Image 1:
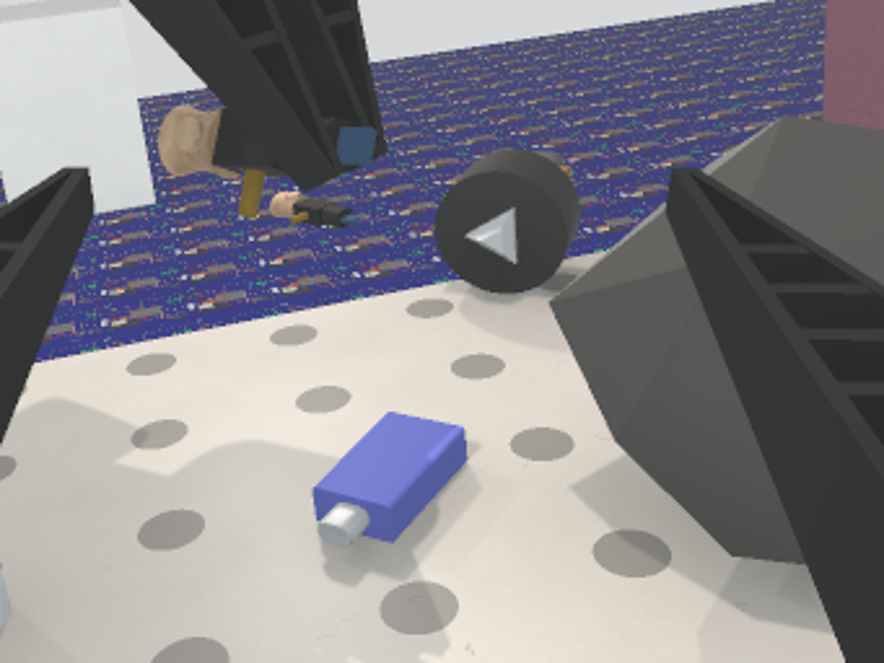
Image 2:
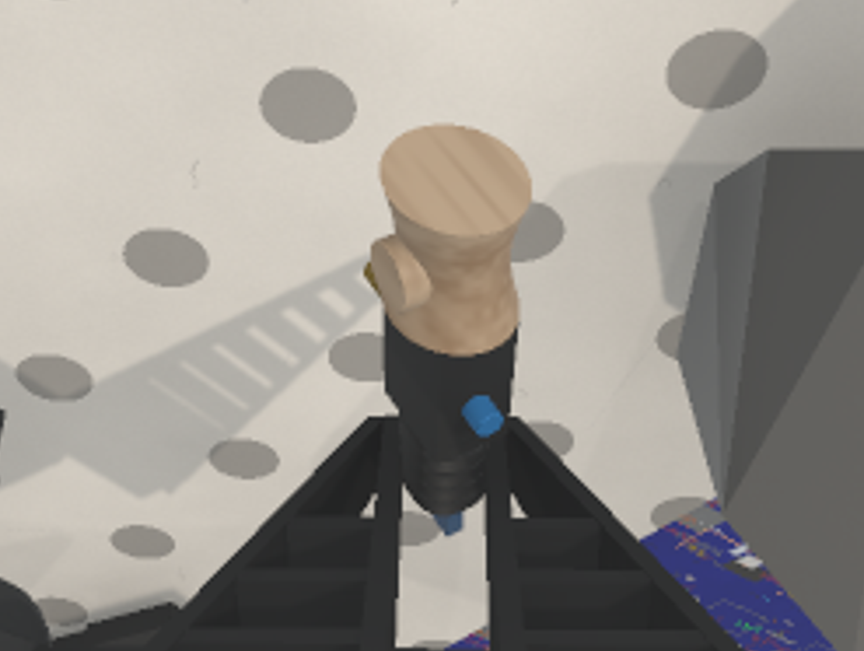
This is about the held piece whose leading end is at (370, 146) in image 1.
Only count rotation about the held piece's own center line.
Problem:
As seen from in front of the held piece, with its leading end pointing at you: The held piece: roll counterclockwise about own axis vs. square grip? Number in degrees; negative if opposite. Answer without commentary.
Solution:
-30

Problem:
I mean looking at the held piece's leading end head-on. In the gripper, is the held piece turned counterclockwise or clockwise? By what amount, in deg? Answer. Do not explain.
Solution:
30° clockwise

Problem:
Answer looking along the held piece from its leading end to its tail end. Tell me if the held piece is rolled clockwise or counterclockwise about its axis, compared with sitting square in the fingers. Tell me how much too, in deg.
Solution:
30° clockwise

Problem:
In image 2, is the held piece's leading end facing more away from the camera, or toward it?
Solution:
away

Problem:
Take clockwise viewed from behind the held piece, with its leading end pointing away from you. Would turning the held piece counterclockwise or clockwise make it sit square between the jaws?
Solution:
clockwise
